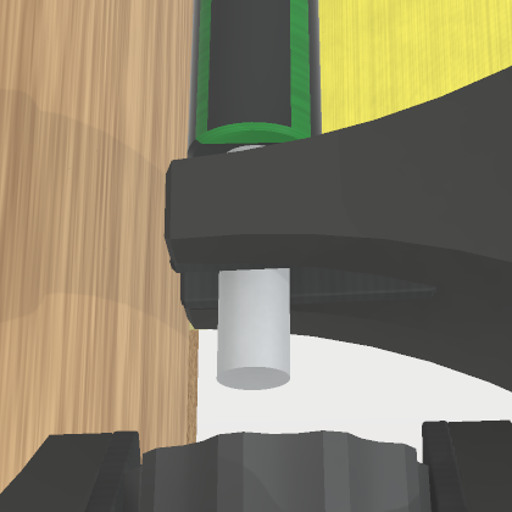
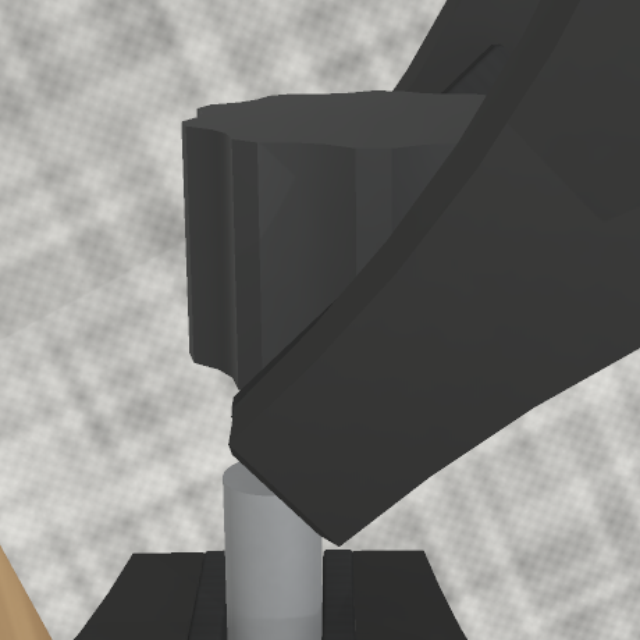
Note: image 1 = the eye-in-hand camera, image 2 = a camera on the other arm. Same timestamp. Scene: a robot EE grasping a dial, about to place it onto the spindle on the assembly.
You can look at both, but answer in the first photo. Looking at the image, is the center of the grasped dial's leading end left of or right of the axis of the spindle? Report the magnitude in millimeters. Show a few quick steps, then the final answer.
Leading end at [278, 472], spindle at [253, 378]
Gap along the axis ≈ 11.2 mm
Pushed straight on, it lands at [278, 350]
Its miss has a component of 24.5 px right
Scale that way ≈ 10.4 px/mm
Offset = 24.5 / 10.4 = 2.4 mm
=> 2.4 mm right
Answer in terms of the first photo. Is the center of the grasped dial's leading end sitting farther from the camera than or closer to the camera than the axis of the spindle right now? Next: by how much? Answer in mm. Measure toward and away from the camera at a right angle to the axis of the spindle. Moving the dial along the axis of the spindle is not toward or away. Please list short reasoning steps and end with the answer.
The first photo: leading end at [278, 472], spindle at [253, 378]
The second photo: leading end at [379, 341], spindle at [272, 475]
Let g be the gap along the axis, d the offset away from the first photo's camera, and s the offset to the right in the first photo
s ≈ 2.4 mm
In the first photo it looks 8.1 mm out along the axis: 0.95 g + 0.31 d = 8.1
In the second photo it looks 7.8 mm across the axis (right is positive): -1.0 d - 0.1 s = 7.8
Solving: g = 11.1 mm, d = -8.0 mm
=> 8.0 mm closer
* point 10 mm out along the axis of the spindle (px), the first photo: [252, 480]
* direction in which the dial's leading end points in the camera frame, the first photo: [-0.04, -0.87, 0.49]
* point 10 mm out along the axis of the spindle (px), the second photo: [269, 346]
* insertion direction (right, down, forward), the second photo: [0.00, 0.97, 0.23]
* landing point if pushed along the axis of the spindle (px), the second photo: [379, 489]
